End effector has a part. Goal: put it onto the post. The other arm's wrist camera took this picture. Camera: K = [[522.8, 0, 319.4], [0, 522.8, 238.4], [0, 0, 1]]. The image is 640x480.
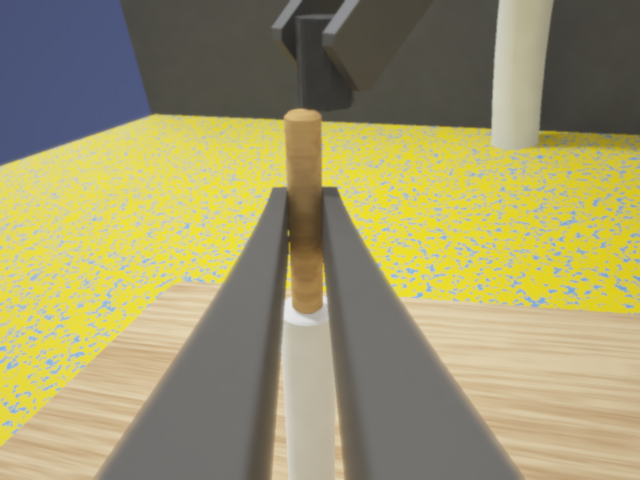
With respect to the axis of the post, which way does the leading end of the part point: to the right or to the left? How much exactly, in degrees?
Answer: 0°

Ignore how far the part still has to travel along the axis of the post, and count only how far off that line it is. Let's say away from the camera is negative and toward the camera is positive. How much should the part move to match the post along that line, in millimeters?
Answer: +6.4 mm

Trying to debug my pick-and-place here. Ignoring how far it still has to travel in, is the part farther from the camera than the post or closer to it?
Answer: Farther

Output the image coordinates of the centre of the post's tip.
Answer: (302, 112)

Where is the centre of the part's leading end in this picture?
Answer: (326, 104)

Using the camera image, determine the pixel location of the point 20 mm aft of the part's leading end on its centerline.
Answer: (325, 17)

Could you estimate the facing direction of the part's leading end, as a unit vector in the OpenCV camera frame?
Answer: [0.02, 0.89, 0.46]

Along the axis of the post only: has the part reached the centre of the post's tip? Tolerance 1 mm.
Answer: yes

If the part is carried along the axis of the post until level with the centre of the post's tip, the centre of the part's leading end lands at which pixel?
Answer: (326, 105)

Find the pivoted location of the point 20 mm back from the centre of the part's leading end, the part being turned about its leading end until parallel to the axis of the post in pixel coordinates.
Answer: (325, 17)

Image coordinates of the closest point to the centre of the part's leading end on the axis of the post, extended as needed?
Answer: (302, 111)
